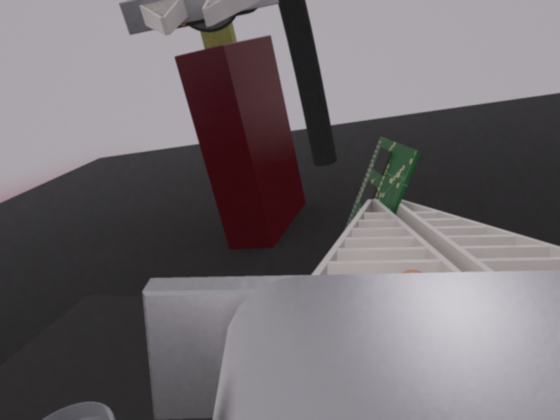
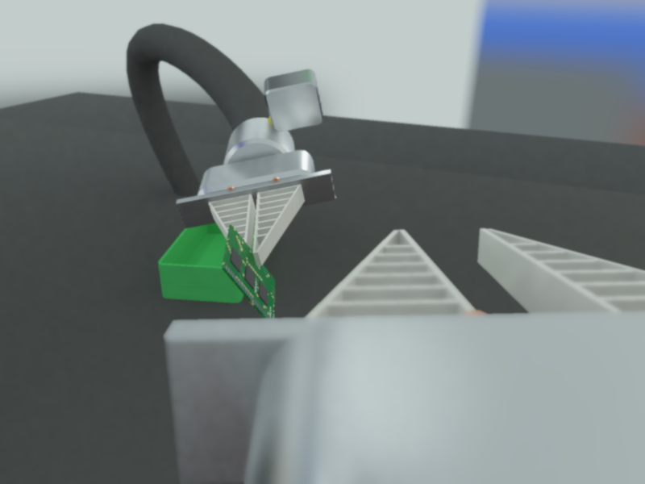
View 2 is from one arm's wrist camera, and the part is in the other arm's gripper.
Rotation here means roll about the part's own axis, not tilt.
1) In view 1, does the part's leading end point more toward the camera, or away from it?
away

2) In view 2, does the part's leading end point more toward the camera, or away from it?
toward

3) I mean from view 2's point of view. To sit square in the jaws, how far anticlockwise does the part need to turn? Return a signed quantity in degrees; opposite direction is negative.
-19
